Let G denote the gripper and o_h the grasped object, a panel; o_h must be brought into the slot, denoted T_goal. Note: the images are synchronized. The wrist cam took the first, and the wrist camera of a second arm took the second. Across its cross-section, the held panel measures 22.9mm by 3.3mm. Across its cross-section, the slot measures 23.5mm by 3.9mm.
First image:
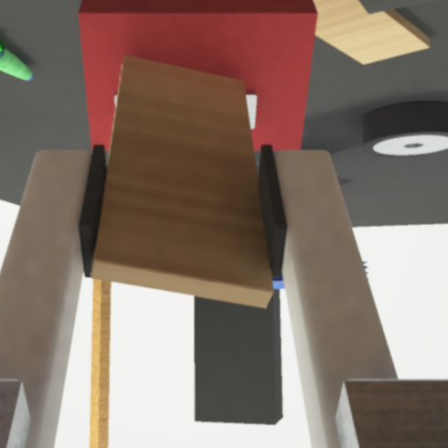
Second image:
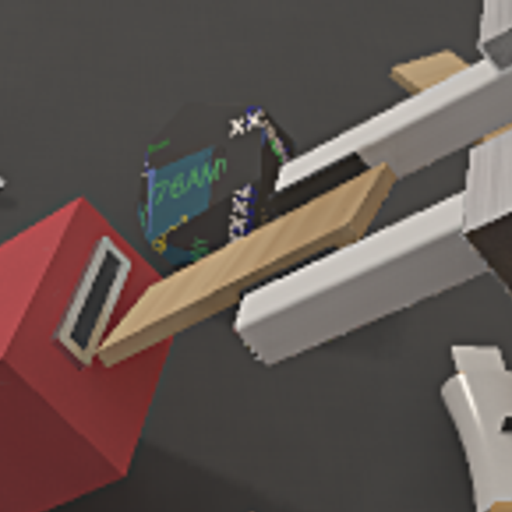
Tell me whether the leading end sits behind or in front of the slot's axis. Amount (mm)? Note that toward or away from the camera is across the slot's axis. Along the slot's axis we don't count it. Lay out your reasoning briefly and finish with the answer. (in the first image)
The first image: leading end at (182, 75), slot at (185, 112)
The second image: leading end at (128, 326), slot at (96, 298)
Let g be the gap along the axis, d the offset away from the first image's camera, and s the offset to the right in the first image
s ≈ -0.5 mm
In the first image it looks -6.9 mm out along the axis: 0.52 g + 0.85 d = -6.9
In the second image it looks 2.7 mm out along the axis: 0.78 g - 0.28 d - 0.56 s = 2.7
Solving: g = 0.2 mm, d = -8.2 mm
Final answer: in front, 8.2 mm

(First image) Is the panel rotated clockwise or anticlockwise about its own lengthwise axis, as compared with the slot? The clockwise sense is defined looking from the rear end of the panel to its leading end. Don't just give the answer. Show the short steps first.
Across its leading end, its midline runs from (122, 62) to (241, 88)
Matched to the slot, that would run from (121, 75) to (244, 75)
So it's rolled about 14° clockwise
Final answer: clockwise

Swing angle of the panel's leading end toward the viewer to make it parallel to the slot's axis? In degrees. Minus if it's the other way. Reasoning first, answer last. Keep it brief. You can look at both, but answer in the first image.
Leading end at (182, 75)
50 mm back along its center line: (182, 260)
If it were straight, that would be at (182, 260)
The difference has a component of 0.0 px toward the viewer
At about 5.58 px/mm, that's 0.0 / 5.58 = 0.0 mm
Its rear end leans asin(0.0 / 50) = 0° that way
Final answer: 0

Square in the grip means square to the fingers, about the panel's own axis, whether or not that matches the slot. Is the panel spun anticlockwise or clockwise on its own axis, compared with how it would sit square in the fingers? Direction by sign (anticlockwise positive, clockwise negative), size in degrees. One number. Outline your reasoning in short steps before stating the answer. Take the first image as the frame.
Across its leading end, its midline runs from (122, 62) to (241, 88)
Square in the fingers, that would run from (121, 75) to (244, 75)
So it's rolled about 14° clockwise
Final answer: -14

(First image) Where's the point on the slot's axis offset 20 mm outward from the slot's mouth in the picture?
(186, 173)

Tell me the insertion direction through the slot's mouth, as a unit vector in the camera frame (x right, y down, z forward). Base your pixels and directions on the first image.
[0.00, -0.62, 0.78]

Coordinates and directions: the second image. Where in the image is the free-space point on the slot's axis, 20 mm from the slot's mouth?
(178, 253)

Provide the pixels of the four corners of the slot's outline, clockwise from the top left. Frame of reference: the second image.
(108, 248), (122, 262), (84, 352), (68, 336)

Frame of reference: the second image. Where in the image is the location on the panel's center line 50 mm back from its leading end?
(350, 211)

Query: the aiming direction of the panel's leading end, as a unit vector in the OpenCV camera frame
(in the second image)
[-0.71, 0.47, 0.52]

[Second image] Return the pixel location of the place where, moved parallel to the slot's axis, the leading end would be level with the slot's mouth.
(128, 326)

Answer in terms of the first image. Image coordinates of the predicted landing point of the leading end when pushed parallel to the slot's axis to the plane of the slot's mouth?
(182, 74)

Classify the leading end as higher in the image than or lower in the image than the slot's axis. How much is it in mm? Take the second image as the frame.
lower, 7.0 mm

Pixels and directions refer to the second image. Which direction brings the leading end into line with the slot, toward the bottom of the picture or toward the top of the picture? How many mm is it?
up, 7.0 mm
